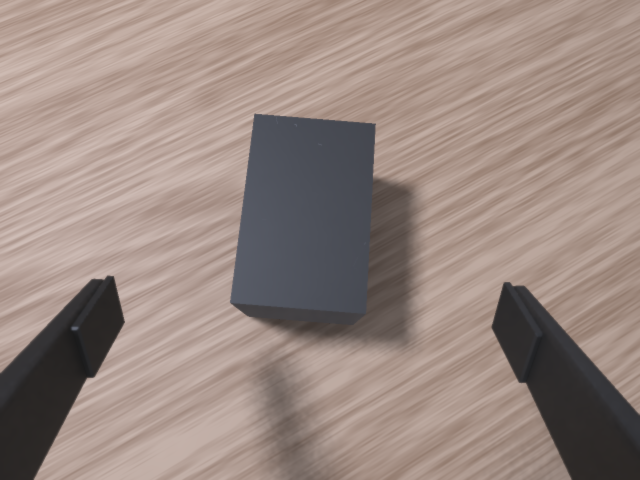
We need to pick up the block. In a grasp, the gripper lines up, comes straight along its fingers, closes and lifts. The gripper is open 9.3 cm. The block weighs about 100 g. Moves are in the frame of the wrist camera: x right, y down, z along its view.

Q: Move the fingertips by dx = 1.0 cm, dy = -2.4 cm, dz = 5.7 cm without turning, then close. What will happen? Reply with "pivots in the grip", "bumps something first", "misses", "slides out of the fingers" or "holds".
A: holds

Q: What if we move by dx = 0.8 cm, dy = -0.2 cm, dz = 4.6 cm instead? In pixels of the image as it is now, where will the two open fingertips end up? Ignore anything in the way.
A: (202, 276) and (469, 280)

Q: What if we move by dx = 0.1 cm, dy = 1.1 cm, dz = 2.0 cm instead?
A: (155, 327) and (474, 332)

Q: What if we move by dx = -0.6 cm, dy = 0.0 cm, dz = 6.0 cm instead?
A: (175, 278) and (420, 282)
